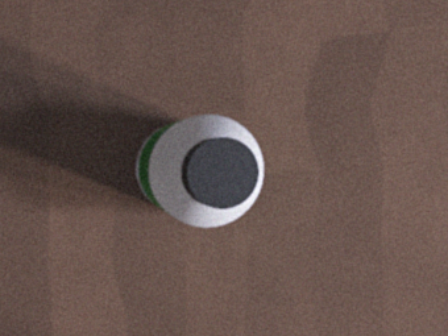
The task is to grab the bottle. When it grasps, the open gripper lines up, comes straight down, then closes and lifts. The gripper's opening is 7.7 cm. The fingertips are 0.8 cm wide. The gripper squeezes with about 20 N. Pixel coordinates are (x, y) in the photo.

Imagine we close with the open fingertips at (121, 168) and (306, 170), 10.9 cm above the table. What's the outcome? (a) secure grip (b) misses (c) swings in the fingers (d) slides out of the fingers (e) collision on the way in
a
